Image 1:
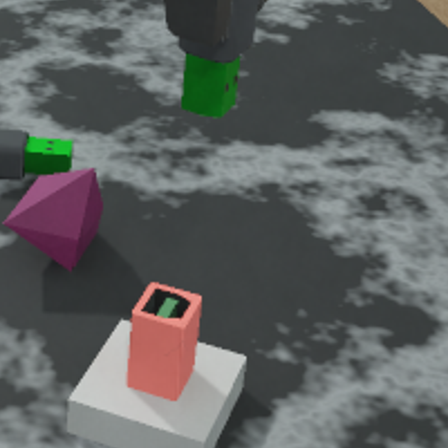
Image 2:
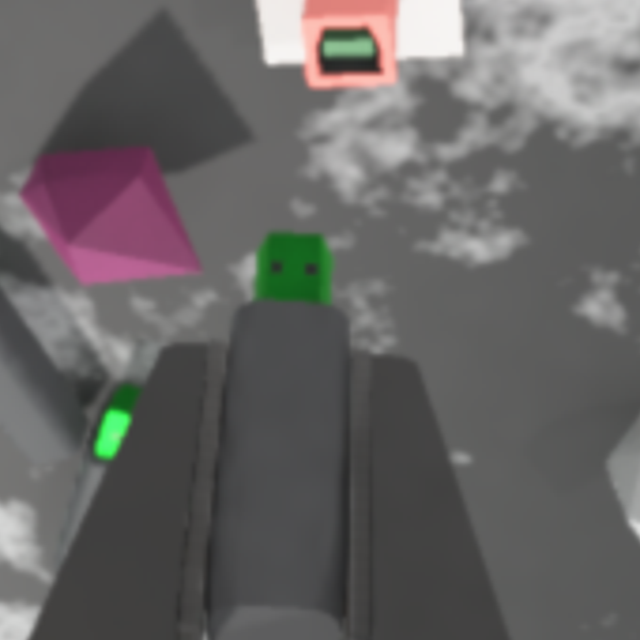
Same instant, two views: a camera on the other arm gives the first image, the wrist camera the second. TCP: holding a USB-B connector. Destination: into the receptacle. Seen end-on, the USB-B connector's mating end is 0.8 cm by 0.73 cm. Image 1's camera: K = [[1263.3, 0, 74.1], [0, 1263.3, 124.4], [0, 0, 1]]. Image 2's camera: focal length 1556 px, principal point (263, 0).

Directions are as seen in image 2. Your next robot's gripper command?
Tilt the USB-B connector's rear end 3° left, pivoting on its leading end. Roll it 9° counterclockwise, as seen from its rear end. Shift the USB-B connector 3.6 mm right and 2.5 mm to the far side. Then slide it straight in.
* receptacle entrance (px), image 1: (167, 304)
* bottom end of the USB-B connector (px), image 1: (209, 106)
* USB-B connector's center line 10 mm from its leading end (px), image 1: (214, 56)
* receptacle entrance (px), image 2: (348, 51)
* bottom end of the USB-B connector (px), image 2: (294, 257)
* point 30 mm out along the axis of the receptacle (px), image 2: (333, 202)
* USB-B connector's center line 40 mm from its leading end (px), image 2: (277, 577)
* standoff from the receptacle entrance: 42.4 mm
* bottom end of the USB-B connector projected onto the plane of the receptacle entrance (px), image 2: (321, 32)
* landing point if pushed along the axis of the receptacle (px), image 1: (188, 300)
